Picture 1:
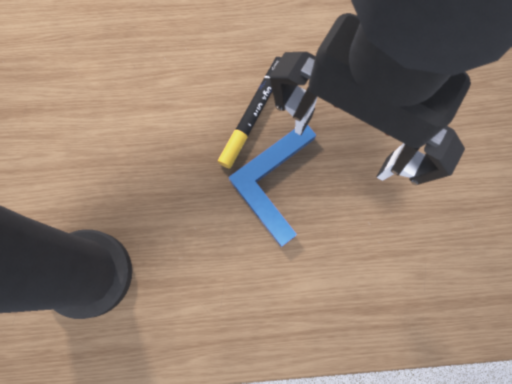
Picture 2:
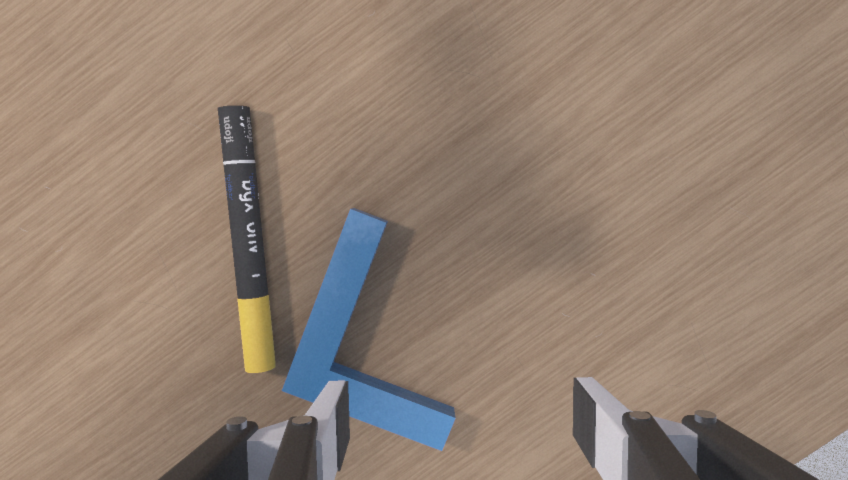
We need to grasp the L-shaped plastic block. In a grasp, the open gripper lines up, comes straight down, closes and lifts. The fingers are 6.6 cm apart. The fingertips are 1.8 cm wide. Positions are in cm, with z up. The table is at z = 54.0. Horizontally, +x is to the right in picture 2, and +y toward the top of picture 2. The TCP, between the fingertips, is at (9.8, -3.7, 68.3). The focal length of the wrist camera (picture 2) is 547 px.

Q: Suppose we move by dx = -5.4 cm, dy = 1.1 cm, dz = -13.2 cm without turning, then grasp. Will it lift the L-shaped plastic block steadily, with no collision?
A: Yes
